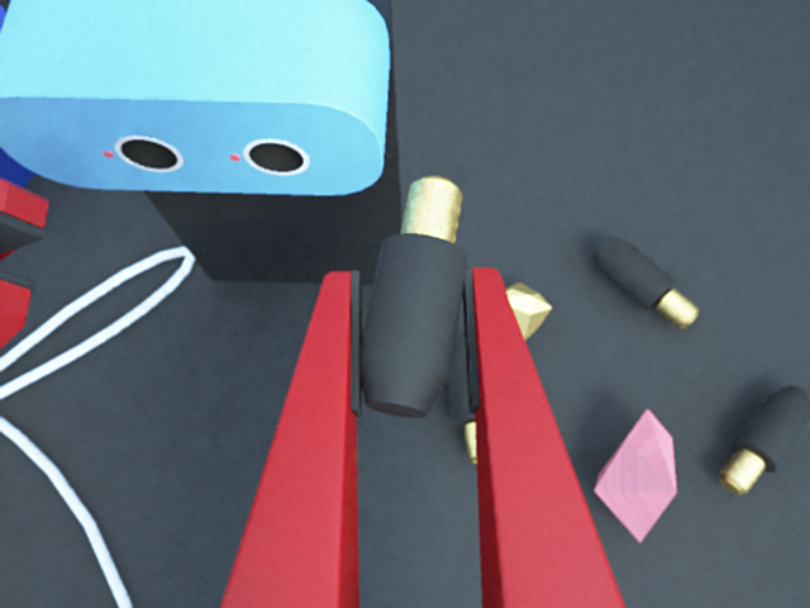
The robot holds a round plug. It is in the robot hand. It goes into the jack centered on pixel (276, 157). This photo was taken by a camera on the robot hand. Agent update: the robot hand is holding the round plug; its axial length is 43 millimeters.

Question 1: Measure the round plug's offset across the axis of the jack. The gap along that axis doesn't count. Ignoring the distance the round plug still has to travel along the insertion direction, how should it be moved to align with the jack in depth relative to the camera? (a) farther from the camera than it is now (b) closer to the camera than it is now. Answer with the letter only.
a
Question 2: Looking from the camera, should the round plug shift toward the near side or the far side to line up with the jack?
Far side
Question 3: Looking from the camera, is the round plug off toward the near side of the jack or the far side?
Near side
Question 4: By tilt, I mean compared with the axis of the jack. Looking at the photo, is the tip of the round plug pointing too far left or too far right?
It's pointing too far right.
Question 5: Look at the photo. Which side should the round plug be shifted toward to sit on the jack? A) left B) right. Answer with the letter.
A
